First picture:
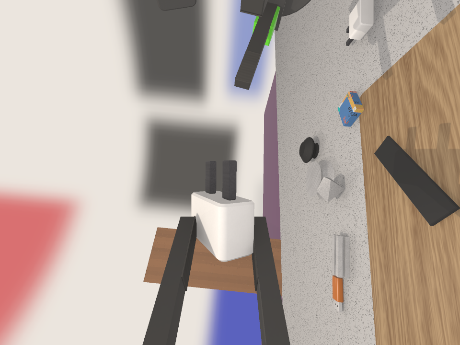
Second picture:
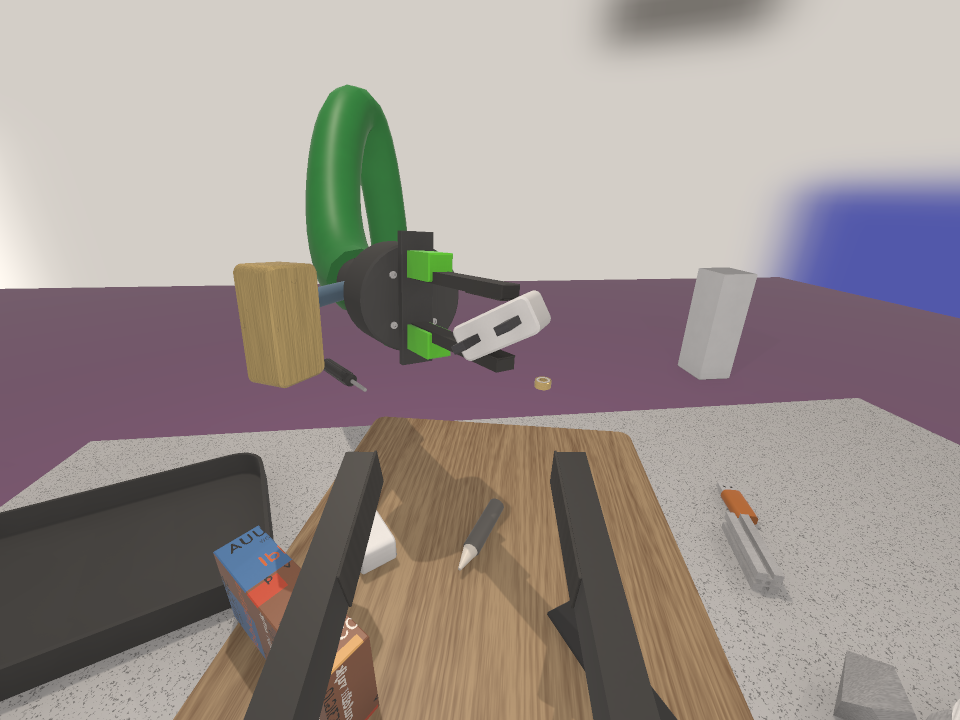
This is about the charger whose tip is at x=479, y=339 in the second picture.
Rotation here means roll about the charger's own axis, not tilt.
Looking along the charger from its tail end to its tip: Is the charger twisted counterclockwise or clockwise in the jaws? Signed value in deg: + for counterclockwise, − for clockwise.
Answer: -30
